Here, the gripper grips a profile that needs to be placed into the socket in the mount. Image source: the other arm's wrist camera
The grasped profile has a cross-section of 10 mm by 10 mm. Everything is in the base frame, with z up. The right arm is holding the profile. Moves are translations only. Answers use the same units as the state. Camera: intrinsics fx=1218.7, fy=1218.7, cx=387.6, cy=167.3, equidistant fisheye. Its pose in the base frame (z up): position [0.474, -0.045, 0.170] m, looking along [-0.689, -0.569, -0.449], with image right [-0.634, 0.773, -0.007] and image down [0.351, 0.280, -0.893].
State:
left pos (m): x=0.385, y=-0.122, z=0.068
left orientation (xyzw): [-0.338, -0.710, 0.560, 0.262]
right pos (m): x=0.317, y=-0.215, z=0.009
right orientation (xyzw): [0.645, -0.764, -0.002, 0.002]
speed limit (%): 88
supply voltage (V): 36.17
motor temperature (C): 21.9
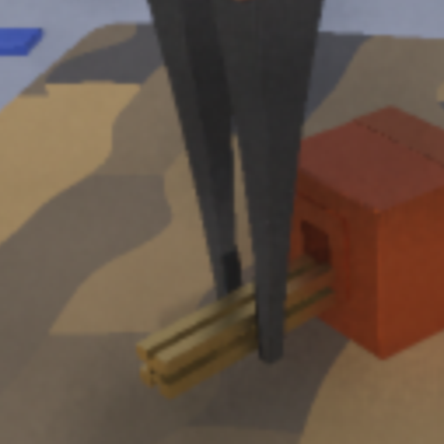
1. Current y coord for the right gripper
-0.215
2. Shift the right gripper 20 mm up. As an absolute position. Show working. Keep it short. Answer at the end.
Now at x=0.317, y=-0.215, z=0.009
Move by x=0.000, y=0.000, z=0.020
x: 0.317 + 0.000 = 0.317
y: -0.215 + 0.000 = -0.215
z: 0.009 + 0.020 = 0.029
Answer: x=0.317, y=-0.215, z=0.029
